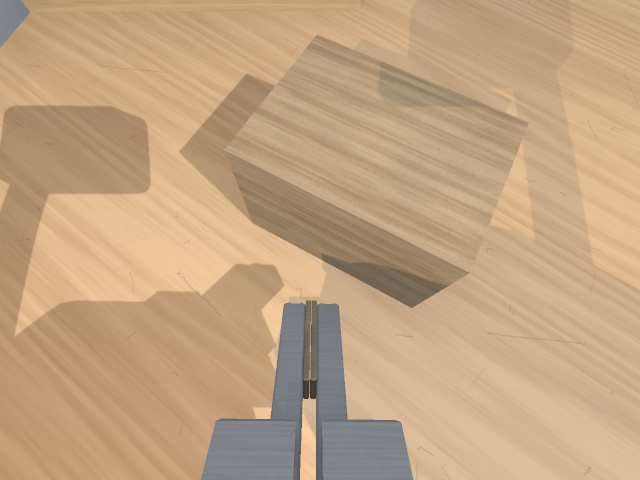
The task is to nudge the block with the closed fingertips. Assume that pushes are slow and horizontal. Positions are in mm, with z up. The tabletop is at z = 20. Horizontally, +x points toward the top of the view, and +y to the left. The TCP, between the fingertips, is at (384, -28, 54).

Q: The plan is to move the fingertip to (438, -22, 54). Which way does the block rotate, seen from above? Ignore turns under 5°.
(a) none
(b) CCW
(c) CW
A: c

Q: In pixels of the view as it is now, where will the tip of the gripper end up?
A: (295, 174)

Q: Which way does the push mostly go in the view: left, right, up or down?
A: up

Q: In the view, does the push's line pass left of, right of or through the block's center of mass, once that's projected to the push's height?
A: Left of it
